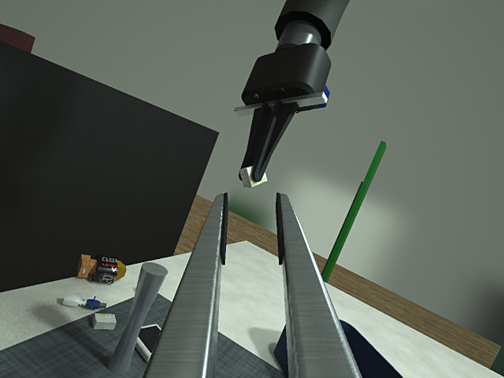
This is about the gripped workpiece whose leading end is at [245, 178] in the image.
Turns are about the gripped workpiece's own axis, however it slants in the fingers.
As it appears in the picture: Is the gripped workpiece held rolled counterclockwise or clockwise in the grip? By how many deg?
counterclockwise, 9°
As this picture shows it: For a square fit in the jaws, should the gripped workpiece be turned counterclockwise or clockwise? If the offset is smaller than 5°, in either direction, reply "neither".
clockwise
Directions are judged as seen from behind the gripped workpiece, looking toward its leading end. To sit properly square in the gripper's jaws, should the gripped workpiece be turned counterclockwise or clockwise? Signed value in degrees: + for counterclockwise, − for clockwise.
9
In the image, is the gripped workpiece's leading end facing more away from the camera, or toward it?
toward
